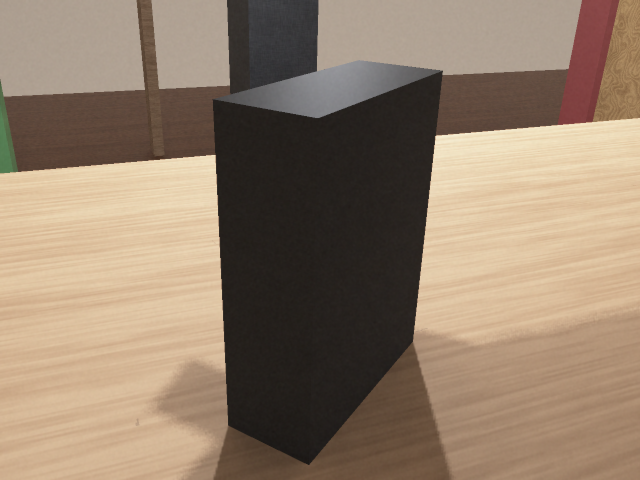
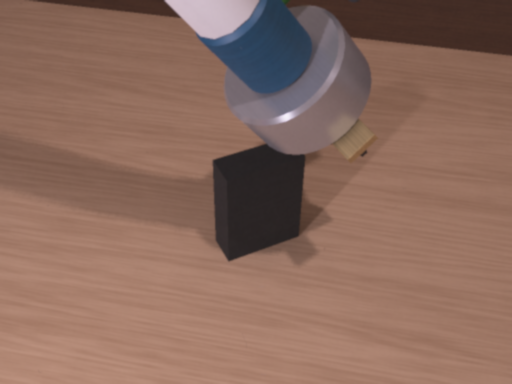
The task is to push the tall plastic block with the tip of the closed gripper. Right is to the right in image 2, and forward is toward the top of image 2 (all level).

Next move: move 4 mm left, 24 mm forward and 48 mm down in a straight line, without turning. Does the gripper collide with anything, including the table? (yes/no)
no
